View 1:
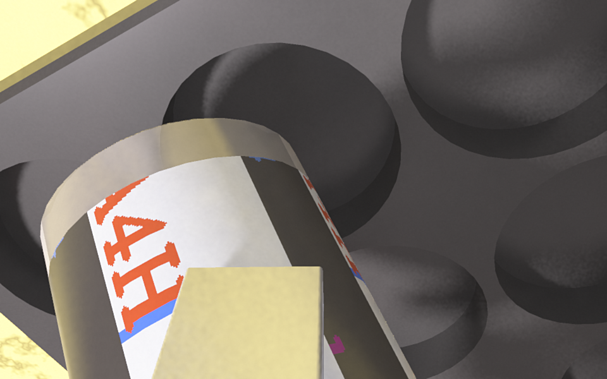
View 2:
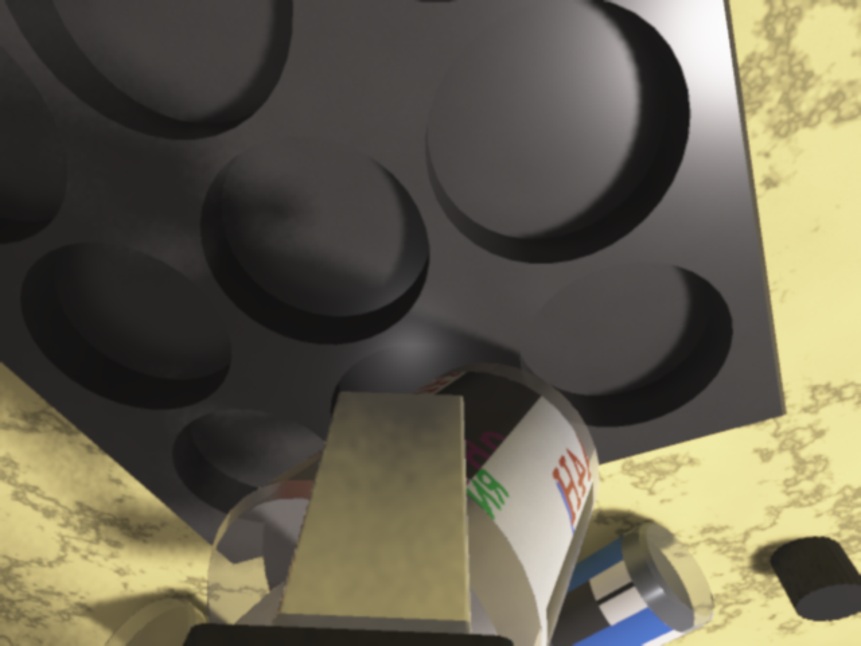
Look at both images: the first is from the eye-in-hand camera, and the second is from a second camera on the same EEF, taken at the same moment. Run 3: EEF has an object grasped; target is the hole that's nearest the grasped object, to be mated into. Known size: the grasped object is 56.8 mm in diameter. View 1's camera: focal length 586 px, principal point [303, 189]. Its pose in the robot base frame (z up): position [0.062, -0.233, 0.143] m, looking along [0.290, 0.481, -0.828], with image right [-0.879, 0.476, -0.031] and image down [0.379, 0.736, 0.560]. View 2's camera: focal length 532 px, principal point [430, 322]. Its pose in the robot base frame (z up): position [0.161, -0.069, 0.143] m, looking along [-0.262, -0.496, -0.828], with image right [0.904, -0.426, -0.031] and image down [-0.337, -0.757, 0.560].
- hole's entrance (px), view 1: [280, 158]
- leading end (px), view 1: [177, 205]
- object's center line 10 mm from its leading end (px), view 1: [191, 241]
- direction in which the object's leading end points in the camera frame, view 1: [-0.40, -0.76, 0.52]
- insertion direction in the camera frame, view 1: [0.03, -0.56, 0.83]
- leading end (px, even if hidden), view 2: [496, 458]
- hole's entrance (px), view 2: [423, 418]
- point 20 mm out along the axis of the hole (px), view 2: [420, 468]
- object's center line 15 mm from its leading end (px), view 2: [478, 480]
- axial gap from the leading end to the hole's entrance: 16.6 mm
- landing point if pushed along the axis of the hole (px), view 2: [493, 417]
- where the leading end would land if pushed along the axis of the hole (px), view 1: [191, 165]

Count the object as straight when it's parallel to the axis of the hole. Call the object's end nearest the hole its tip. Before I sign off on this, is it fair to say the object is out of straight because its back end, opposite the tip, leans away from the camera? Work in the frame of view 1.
Yes

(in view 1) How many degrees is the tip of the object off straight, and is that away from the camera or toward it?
14.2°, toward the camera

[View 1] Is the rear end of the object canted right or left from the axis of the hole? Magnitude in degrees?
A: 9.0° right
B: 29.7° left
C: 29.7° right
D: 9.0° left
C

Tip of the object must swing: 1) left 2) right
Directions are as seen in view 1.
2

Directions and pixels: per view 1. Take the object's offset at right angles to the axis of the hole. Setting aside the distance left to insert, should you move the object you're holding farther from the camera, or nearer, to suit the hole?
Nearer

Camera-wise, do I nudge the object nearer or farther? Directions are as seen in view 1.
nearer
